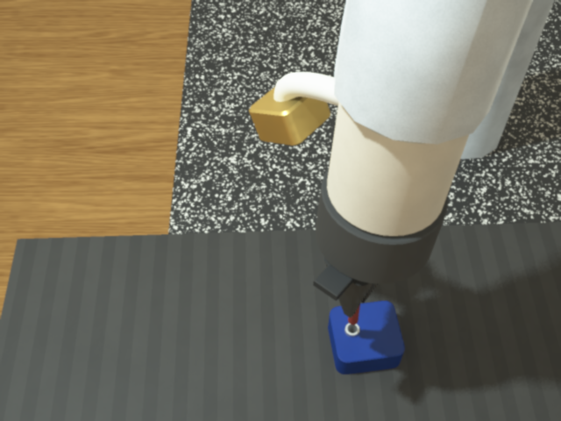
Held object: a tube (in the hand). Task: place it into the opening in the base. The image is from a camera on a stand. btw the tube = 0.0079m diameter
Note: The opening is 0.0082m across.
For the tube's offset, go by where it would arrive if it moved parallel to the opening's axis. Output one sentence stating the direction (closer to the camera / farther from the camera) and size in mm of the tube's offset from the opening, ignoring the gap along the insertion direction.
The tube is 3.6 mm closer to the camera.
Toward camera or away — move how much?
3.6 mm away from the camera.
